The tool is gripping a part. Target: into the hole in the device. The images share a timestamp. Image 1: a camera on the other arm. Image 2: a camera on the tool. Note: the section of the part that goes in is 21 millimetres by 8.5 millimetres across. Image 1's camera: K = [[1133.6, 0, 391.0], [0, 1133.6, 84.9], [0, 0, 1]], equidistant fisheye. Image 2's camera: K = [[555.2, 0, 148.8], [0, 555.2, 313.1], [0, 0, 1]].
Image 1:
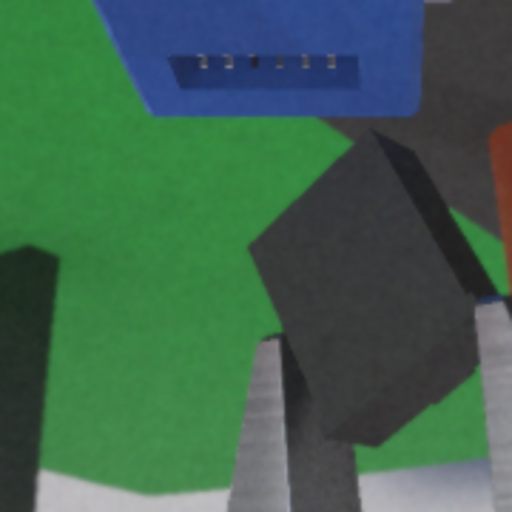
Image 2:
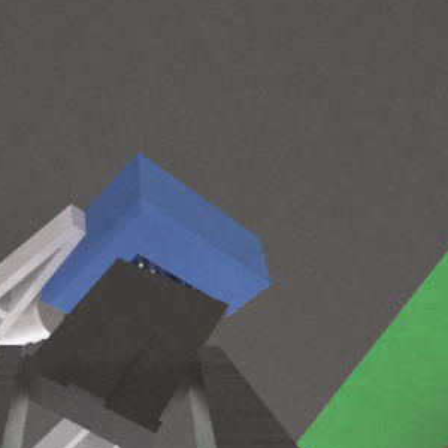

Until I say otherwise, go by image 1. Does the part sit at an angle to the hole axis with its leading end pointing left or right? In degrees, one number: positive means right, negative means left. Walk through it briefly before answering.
Leading end at [329, 197]
20 mm back along its center line: [397, 329]
If it were straight, that would be at [326, 366]
The difference has a component of 67.0 px right
At about 9.17 px/mm, that's 67.0 / 9.17 = 7.3 mm
Its rear end leans asin(7.3 / 20) = 21° that way, so its leading end points left
Answer: -21

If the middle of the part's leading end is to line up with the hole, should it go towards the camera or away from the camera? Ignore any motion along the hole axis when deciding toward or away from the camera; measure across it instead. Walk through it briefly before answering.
Image 1: leading end at [329, 197], hole at [265, 73]
Image 2: leading end at [170, 296], hole at [165, 291]
Let g be the gap along the axis, d the offset away from image 1's camera, and s the offset to the right in image 1
s ≈ 7.9 mm
In image 1 it looks 14.1 mm out along the axis: 0.91 g + 0.42 d - 0.01 s = 14.1
In image 2 it looks 0.9 mm out along the axis: 0.71 g - 0.45 d - 0.54 s = 0.9
Solving: g = 12.1 mm, d = 7.6 mm
Answer: Towards

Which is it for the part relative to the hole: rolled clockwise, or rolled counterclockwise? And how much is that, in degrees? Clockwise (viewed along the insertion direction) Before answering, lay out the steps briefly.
Across its leading end, its midline runs from [270, 254] to [391, 138]
Matched to the hole, that would run from [245, 229] to [411, 166]
So it's rolled about 36° counterclockwise
Answer: Counterclockwise, 36°

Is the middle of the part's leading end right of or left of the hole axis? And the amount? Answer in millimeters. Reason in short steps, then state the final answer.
Leading end at [329, 197], hole at [265, 73]
Gap along the axis ≈ 12.1 mm
Pushed straight in, it lands at [331, 102]
Its miss has a component of 67.4 px right
Scale that way ≈ 8.49 px/mm
Offset = 67.4 / 8.49 = 7.9 mm
Answer: Right, 7.9 mm

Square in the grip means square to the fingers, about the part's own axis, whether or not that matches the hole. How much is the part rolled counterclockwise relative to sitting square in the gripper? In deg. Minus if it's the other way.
0

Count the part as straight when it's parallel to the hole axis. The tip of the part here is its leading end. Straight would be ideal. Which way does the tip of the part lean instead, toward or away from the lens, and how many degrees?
Away from the lens, 23°

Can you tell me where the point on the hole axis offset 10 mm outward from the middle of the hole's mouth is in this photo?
[261, 154]

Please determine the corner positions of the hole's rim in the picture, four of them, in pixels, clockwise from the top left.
[166, 56], [358, 55], [360, 89], [180, 89]

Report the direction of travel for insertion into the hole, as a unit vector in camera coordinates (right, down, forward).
[0.00, -0.91, 0.42]

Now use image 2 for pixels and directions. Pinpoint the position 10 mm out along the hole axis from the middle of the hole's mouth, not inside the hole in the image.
[168, 328]

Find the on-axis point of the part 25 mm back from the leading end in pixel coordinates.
[93, 402]

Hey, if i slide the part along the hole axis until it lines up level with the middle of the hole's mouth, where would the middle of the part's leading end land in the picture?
[165, 250]

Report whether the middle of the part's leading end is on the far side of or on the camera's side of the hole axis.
Camera's side

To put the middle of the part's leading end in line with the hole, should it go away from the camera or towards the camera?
Away
